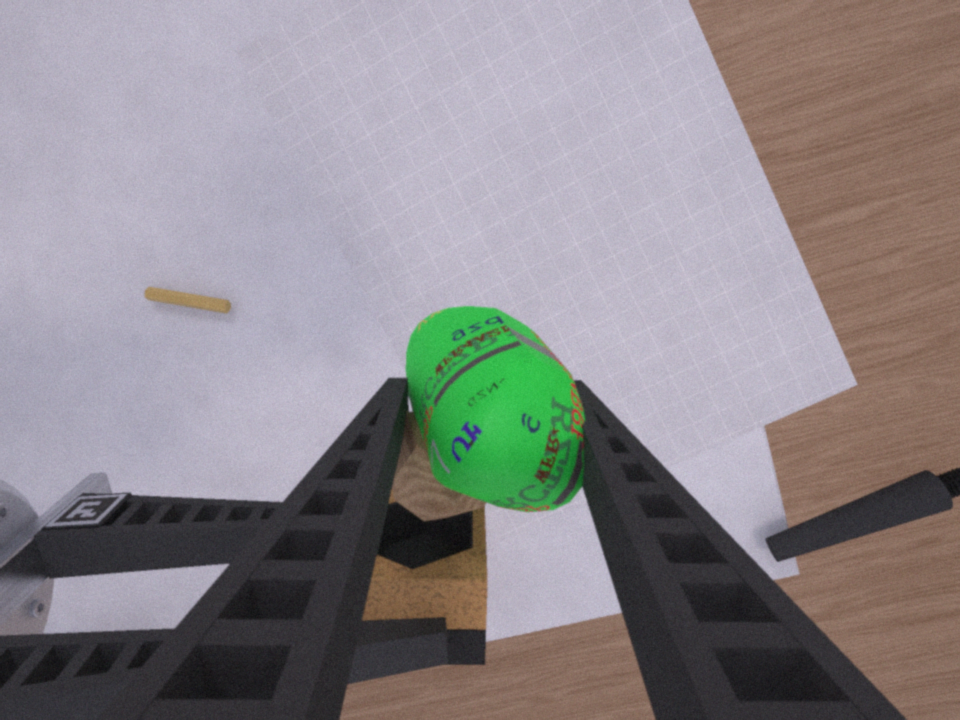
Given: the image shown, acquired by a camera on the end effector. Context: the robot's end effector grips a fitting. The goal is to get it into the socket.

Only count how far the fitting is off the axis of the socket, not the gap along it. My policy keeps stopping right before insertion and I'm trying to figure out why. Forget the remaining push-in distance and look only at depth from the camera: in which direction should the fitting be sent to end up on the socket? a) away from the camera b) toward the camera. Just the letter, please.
a
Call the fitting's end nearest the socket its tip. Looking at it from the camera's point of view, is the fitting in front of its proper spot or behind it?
front
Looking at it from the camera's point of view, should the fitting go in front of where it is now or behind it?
behind
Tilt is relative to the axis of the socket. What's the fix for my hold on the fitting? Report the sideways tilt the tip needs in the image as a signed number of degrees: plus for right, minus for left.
33°
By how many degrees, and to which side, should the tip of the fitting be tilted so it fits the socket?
33° to the right
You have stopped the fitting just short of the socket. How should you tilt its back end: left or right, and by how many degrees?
Left, 33°
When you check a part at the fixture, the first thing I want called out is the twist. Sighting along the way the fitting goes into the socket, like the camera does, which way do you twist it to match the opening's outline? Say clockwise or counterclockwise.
clockwise
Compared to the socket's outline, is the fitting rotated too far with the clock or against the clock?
against
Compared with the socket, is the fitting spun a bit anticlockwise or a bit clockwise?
anticlockwise
